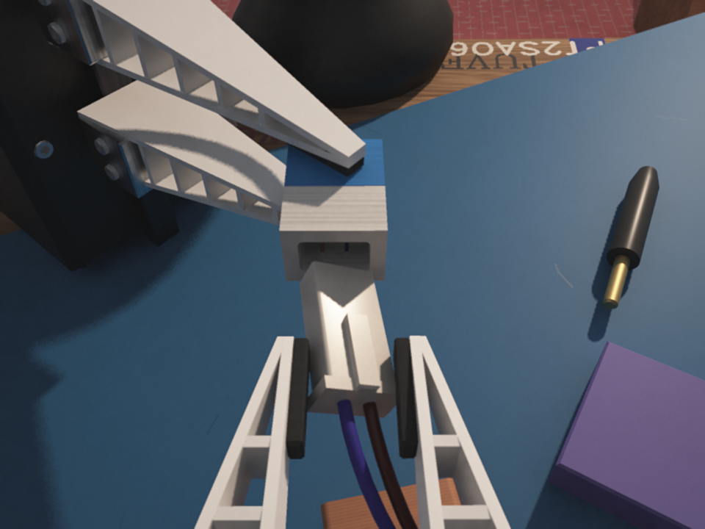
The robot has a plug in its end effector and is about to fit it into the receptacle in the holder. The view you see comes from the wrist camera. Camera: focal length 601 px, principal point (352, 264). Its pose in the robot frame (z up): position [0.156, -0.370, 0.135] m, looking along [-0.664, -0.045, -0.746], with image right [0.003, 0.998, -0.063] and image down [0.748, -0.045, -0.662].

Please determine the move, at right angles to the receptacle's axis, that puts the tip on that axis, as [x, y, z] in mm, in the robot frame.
[0.0, 0.1, 4.2]

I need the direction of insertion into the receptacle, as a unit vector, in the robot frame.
[-1.00, 0.00, 0.01]

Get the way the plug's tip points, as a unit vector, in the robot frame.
[-0.99, -0.14, 0.03]

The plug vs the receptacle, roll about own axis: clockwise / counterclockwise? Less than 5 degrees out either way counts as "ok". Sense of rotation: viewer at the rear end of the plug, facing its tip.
Clockwise

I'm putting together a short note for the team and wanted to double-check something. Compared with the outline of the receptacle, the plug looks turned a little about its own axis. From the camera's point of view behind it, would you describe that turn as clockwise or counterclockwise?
Clockwise

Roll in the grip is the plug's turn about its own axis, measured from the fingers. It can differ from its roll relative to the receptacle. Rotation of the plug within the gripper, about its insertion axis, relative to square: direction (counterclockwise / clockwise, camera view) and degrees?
clockwise, 25°

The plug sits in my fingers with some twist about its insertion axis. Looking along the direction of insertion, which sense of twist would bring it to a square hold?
Counterclockwise

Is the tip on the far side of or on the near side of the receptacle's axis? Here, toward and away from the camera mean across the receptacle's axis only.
Far side

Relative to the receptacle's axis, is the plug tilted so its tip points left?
Yes

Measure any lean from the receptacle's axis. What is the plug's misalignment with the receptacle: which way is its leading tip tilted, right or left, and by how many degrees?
Left, 8 degrees

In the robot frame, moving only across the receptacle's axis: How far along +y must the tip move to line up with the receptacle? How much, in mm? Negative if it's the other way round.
0.1

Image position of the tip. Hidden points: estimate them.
(335, 277)

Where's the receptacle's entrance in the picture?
(334, 257)

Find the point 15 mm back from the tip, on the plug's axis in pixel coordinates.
(347, 350)

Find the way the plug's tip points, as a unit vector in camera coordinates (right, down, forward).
[-0.15, -0.75, 0.64]

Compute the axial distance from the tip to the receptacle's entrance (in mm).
1.0

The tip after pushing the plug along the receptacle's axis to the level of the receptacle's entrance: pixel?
(335, 272)

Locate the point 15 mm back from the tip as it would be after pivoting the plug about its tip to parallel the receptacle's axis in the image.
(334, 350)
